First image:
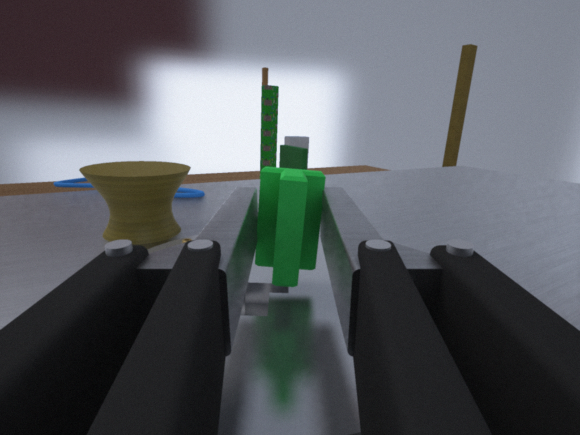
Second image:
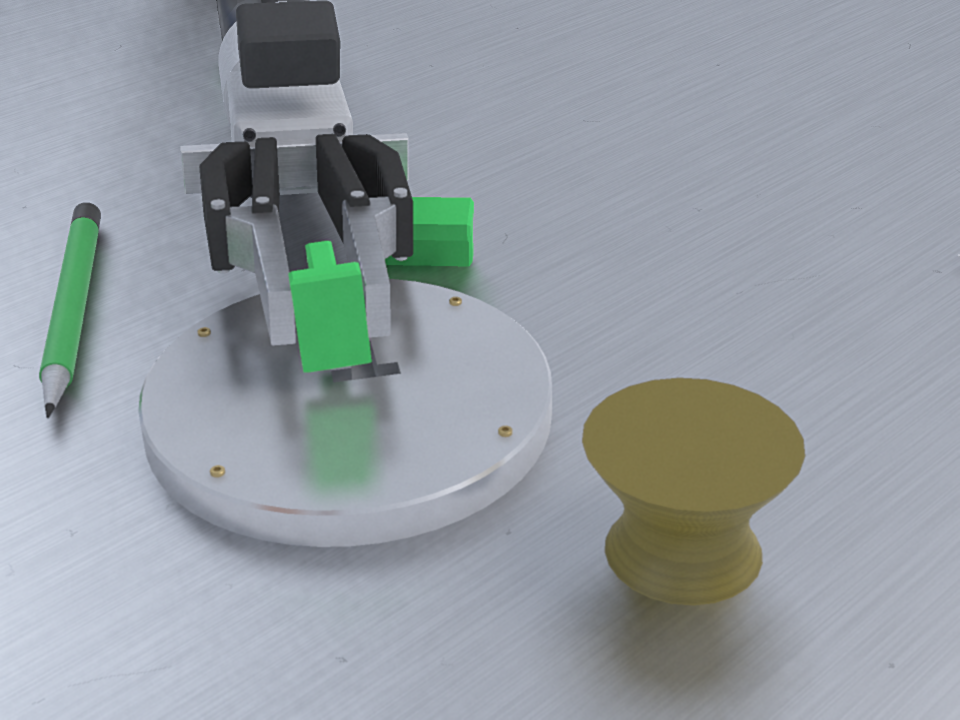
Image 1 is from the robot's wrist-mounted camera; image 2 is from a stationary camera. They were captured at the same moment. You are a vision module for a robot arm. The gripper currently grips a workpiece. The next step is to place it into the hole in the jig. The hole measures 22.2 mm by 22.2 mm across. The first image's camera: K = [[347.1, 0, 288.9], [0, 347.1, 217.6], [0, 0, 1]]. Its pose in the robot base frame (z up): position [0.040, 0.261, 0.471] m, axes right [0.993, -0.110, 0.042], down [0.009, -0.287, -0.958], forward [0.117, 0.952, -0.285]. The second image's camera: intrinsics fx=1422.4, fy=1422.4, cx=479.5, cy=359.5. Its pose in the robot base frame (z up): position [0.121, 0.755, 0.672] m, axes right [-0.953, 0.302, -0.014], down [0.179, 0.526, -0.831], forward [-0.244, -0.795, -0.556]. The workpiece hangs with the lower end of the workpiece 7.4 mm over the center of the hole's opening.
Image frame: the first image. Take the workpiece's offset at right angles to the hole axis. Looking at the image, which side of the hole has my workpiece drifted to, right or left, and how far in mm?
Right, 9.5 mm
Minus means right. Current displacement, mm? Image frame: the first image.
-9.5 mm
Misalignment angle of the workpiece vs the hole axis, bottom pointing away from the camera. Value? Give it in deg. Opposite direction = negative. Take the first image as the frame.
-2
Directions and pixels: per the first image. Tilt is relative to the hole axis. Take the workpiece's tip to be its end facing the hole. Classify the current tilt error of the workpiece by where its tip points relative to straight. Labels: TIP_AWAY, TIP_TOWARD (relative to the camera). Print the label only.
TIP_TOWARD
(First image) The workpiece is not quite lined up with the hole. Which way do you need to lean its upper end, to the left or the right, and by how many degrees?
To the left, 3°
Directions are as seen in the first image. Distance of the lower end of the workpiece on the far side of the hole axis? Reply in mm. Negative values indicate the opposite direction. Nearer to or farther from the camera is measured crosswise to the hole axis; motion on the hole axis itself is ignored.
3.6
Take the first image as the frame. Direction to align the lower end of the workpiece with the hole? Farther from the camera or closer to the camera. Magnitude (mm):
3.6 mm closer
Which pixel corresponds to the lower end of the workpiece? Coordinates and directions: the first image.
[284, 274]
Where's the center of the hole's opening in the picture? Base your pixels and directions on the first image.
[256, 297]
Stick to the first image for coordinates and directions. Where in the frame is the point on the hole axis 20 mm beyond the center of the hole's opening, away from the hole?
[257, 243]
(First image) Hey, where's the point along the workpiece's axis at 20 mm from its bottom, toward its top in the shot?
[289, 218]
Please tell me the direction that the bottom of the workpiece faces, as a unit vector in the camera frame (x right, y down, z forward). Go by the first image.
[-0.09, 0.96, 0.25]
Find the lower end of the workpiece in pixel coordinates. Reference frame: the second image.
[334, 350]
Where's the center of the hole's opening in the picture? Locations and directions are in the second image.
[362, 359]
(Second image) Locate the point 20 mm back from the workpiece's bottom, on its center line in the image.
[327, 299]
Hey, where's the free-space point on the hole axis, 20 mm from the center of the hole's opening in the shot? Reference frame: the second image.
[358, 308]
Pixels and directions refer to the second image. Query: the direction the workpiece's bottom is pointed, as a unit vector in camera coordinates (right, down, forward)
[0.05, 0.81, 0.59]
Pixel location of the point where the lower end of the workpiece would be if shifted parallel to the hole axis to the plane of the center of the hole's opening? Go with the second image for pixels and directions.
[335, 369]
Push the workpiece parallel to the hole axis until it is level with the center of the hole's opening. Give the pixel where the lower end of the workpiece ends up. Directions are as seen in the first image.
[283, 293]
